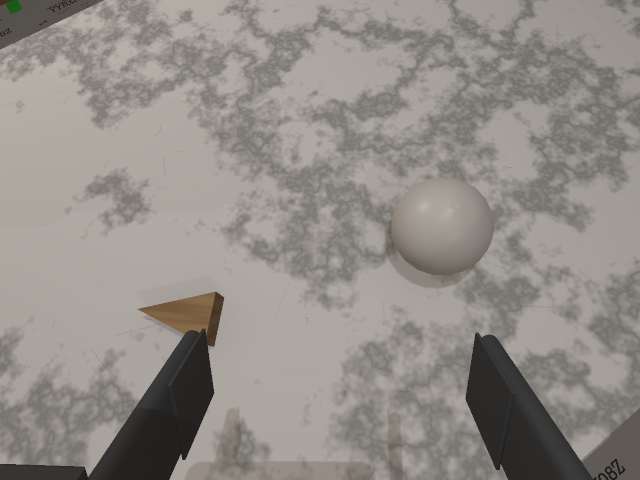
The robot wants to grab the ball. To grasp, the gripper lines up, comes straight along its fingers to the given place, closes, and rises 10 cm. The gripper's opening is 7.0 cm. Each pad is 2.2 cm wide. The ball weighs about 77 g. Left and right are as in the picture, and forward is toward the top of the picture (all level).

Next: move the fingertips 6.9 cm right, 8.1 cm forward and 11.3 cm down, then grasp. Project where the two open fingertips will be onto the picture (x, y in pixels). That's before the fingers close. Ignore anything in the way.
[389, 232] and [503, 232]

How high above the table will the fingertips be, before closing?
3.8 cm

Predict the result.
It's held firmly, and lifts cleanly.

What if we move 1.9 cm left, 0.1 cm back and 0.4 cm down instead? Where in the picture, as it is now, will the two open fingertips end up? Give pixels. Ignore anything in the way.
[151, 364] and [397, 369]

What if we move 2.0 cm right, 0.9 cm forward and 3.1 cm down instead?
[295, 338] and [494, 341]

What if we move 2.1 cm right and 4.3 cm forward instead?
[289, 217] and [519, 217]
